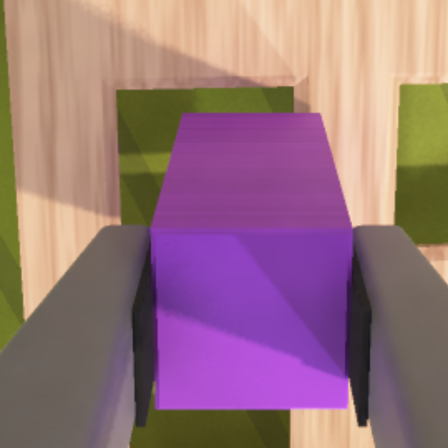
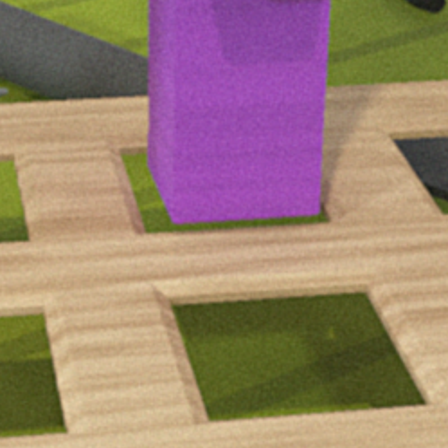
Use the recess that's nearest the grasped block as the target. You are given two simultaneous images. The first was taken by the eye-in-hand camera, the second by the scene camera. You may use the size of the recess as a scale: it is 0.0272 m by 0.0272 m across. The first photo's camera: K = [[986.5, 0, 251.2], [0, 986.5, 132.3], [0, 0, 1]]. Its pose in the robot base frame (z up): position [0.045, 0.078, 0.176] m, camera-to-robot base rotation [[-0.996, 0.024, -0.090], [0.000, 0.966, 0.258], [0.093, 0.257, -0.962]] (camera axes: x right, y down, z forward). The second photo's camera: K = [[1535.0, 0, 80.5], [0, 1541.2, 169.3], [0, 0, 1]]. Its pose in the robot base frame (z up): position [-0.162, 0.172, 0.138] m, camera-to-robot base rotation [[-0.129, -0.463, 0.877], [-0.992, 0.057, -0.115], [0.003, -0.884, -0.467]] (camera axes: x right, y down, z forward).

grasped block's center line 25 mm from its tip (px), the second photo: (234, 27)
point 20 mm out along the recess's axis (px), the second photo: (227, 53)
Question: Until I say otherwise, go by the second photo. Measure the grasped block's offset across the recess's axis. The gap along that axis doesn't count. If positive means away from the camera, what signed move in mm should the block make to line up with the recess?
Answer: +6.7 mm
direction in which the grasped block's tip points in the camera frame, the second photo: [0.01, 0.92, 0.38]
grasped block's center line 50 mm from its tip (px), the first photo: (251, 320)
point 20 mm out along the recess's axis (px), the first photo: (214, 219)
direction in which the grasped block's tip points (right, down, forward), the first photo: [0.00, -0.26, 0.97]
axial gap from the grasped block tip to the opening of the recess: 1.1 mm
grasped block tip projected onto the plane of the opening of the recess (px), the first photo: (251, 175)
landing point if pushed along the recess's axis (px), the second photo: (229, 198)
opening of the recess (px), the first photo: (207, 175)
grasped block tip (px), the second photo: (230, 191)
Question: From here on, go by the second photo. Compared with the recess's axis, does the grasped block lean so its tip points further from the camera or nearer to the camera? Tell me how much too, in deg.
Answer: nearer, 5 degrees
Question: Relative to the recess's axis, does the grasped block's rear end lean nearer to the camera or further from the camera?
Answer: further
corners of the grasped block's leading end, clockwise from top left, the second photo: (151, 169), (279, 162), (314, 215), (175, 224)
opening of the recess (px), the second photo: (221, 176)
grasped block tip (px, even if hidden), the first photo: (251, 177)
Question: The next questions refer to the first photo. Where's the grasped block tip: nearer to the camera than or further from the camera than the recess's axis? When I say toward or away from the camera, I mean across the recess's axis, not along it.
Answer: further
